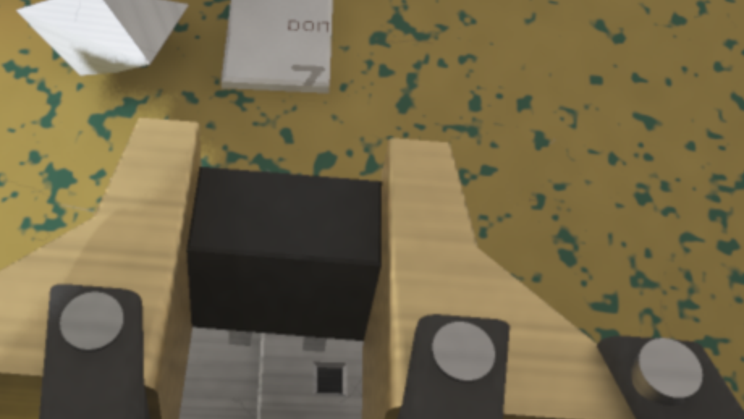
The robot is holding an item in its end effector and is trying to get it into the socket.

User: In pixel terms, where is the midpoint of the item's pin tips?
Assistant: (277, 338)
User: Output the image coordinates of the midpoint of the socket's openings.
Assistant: (363, 380)
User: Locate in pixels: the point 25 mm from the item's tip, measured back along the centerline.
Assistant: (287, 212)
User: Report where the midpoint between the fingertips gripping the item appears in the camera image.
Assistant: (288, 198)
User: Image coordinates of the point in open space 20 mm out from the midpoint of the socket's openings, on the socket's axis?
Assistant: (378, 308)
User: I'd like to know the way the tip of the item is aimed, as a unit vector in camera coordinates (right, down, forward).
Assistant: [-0.05, 0.64, 0.77]
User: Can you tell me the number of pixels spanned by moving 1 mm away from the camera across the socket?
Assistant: 8.3
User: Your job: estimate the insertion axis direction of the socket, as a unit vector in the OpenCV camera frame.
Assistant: [-0.02, 0.60, 0.80]
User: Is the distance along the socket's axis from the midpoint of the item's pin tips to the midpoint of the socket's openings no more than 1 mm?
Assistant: no
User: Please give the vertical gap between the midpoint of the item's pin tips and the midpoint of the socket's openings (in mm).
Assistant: 11 mm
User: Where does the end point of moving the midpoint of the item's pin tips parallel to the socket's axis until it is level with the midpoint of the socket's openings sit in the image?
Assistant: (277, 374)
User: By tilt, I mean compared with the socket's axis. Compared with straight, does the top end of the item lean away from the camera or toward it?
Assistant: away
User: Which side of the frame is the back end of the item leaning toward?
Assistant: Right
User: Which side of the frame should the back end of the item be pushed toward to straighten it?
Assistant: Left
